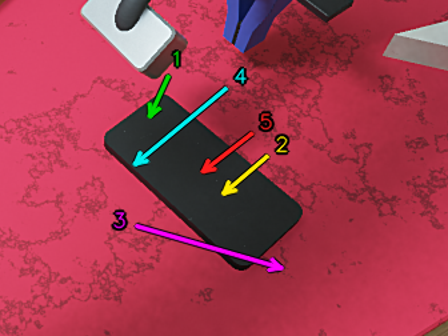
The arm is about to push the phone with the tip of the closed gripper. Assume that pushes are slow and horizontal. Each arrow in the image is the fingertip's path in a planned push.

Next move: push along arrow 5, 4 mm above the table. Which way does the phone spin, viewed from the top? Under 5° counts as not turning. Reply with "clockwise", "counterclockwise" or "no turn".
no turn
